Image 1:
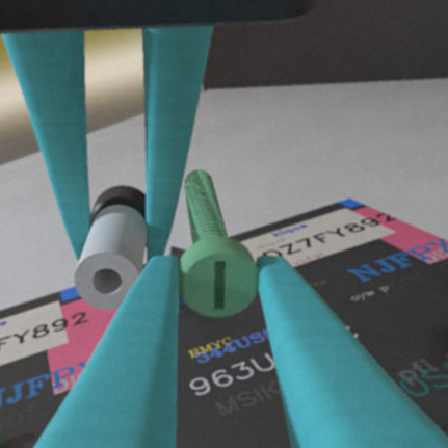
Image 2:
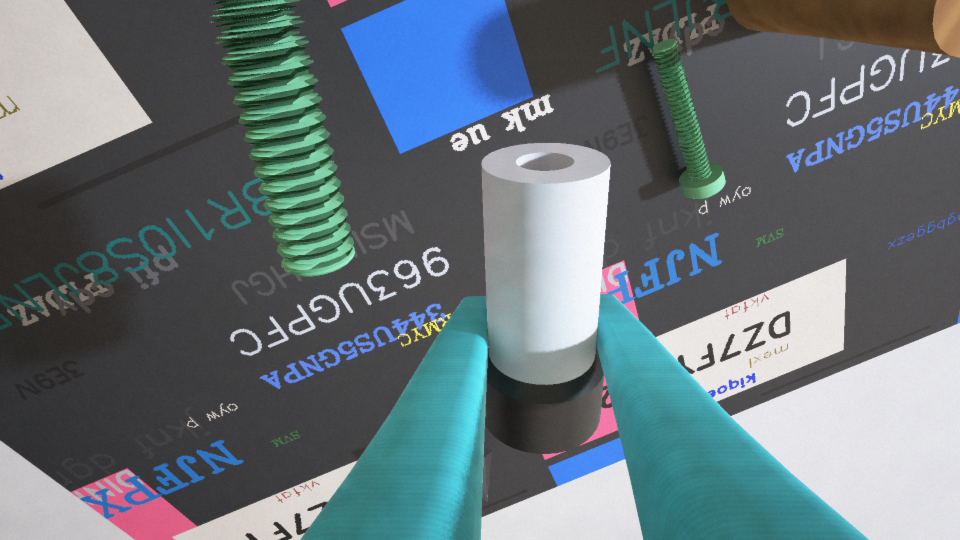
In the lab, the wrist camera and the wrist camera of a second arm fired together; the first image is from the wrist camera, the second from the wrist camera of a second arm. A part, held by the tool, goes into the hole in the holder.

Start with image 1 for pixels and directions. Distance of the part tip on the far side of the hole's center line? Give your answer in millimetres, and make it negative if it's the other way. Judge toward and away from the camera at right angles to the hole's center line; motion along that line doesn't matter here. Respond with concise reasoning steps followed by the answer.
Image 1: leading end at (198, 182), hole at (107, 281)
Image 2: leading end at (319, 260), hole at (545, 161)
Let g be the gap along the axis, d the offset away from image 1's camera, and s the offset to the right in image 1
s ≈ 16.9 mm
In image 1 it looks -24.4 mm out along the axis: 0.51 g + 0.85 d - 0.11 s = -24.4
In image 2 it looks -7.8 mm out along the axis: 0.95 g + 0.31 d + 0.01 s = -7.8
Solving: g = 0.3 mm, d = -26.7 mm
Answer: -26.7
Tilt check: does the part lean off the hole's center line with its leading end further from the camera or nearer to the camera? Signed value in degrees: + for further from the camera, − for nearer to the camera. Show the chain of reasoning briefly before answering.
Leading end at (198, 182)
30 mm back along its center line: (211, 246)
If it were straight, that would be at (202, 246)
The difference has a component of 1.2 px nearer to the camera
At about 5.62 px/mm, that's 1.2 / 5.62 = 0.2 mm
Its back end leans asin(0.2 / 30) = 0° that way
Answer: 0
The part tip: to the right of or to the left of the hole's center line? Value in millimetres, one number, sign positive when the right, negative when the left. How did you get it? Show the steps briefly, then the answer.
Leading end at (198, 182), hole at (107, 281)
Gap along the axis ≈ 0.3 mm
Pushed straight in, it lands at (198, 181)
Its miss has a component of 77.2 px to the right
Scale that way ≈ 4.58 px/mm
Offset = 77.2 / 4.58 = 16.9 mm
Answer: +16.9
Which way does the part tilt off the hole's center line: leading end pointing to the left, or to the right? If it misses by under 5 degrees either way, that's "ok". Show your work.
Leading end at (198, 182)
30 mm back along its center line: (211, 246)
If it were straight, that would be at (202, 246)
The difference has a component of 9.2 px to the right
At about 6.24 px/mm, that's 9.2 / 6.24 = 1.5 mm
Its back end leans asin(1.5 / 30) = 3° that way, so its leading end points to the left
Answer: ok
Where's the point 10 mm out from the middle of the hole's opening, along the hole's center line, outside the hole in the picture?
(101, 305)
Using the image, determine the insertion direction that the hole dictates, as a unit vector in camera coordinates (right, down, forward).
[0.06, -0.41, 0.91]
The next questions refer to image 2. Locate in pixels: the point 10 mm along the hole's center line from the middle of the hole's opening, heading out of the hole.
(546, 73)
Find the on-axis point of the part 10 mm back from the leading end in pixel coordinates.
(288, 139)
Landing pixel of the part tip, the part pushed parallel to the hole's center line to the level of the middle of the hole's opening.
(320, 263)
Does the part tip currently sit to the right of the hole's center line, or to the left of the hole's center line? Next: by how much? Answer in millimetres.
22.3 mm left
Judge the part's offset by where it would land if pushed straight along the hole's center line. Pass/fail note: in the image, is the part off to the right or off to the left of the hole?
Off to the left
